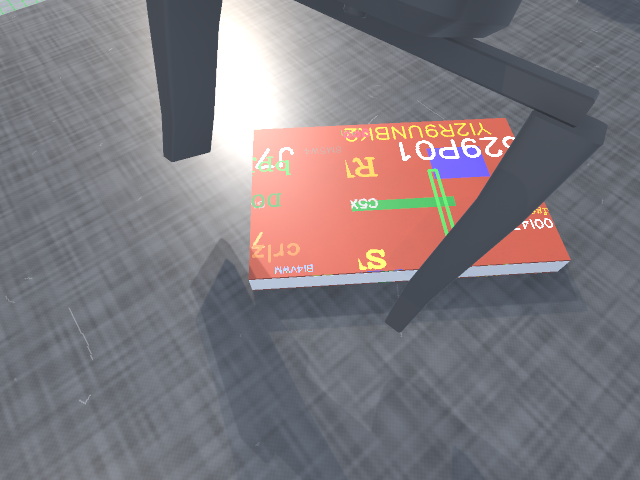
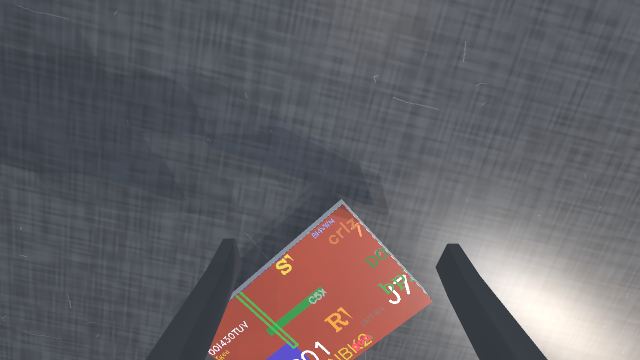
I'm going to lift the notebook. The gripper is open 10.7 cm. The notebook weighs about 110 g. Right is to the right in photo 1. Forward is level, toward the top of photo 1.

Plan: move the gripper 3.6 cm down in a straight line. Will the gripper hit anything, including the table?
Yes.
